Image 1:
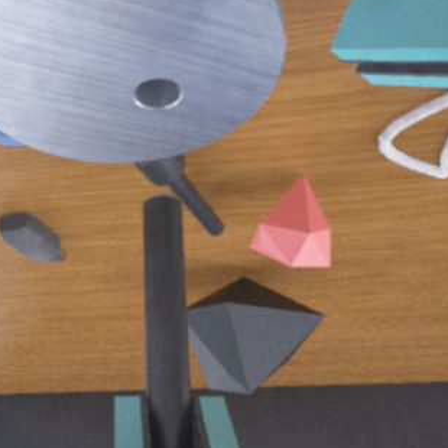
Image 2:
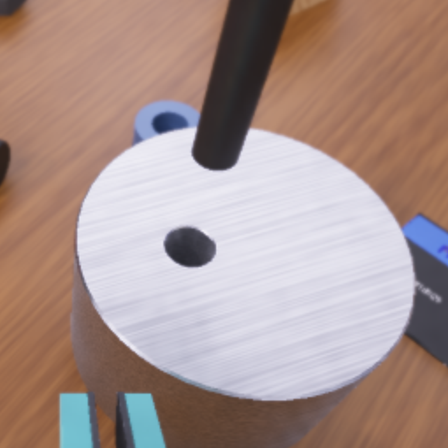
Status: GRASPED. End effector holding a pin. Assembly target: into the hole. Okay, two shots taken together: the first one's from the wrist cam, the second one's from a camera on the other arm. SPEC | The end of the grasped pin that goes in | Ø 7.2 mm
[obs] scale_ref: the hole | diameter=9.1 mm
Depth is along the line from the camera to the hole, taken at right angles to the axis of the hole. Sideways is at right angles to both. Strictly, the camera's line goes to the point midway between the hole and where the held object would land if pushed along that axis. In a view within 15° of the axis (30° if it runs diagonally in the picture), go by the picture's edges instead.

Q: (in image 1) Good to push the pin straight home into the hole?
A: Yes. It's lined up and straight, so slide it straight in.
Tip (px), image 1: (162, 199)
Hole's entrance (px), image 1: (157, 94)
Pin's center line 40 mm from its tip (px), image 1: (169, 425)
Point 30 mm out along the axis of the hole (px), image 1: (161, 235)
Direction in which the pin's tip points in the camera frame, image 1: [0.00, -0.94, 0.34]
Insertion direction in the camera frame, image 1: [0.00, -0.94, 0.34]
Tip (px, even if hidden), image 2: (213, 158)
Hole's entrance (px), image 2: (189, 246)
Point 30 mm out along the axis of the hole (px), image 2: (227, 123)
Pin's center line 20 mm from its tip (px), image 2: (247, 46)
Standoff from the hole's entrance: 23 mm
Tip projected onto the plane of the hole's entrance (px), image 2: (187, 245)
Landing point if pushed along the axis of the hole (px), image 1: (159, 96)
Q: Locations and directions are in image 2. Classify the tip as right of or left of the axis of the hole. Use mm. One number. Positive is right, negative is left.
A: 0
